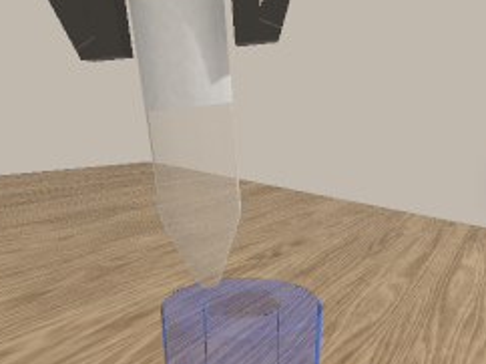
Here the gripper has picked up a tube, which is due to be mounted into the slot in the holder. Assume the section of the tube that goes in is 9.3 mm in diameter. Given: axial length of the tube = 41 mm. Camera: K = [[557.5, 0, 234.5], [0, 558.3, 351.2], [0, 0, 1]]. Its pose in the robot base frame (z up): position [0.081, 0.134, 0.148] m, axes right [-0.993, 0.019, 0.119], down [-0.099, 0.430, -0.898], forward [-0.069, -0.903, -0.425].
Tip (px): [209, 285]
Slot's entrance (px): [241, 301]
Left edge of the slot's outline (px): [203, 302]
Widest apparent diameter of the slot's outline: 76 px
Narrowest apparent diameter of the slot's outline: 27 px
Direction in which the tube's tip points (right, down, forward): [0.09, 0.90, 0.43]
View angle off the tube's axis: 72°
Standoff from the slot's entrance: 3.3 mm
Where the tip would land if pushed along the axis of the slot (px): [210, 310]
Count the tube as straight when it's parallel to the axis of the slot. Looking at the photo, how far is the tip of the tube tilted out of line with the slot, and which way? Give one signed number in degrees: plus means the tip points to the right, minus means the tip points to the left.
4°
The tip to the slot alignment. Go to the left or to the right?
Right
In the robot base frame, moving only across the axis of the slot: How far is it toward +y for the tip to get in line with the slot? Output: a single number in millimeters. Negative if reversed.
-2.8
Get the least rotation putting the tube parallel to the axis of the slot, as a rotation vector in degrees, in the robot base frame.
[0, -4, 0]
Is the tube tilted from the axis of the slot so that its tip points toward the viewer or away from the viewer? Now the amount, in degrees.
Toward, 1°
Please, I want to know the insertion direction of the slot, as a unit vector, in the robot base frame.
[-0.14, 0.00, -0.99]
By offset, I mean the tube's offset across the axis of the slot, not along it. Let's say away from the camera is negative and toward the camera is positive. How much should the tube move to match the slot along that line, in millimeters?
-2.7 mm
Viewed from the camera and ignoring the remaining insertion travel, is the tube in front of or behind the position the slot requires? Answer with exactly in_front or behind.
in_front
